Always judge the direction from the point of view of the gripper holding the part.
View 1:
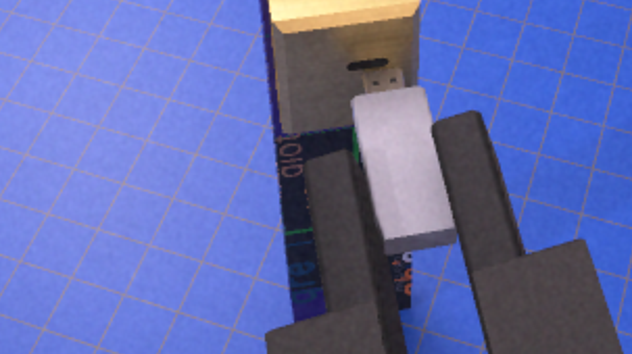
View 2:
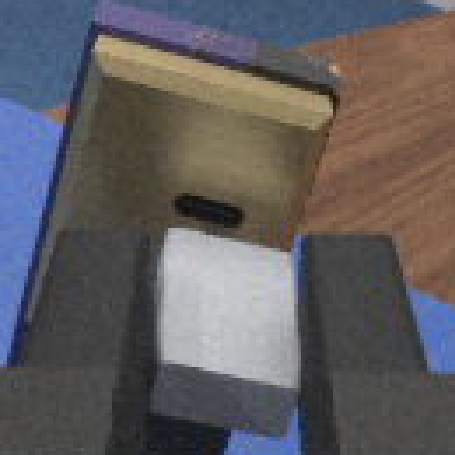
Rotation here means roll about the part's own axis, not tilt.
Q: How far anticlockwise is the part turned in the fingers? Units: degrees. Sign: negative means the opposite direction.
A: -14
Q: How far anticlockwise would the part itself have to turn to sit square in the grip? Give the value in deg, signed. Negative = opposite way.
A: 14
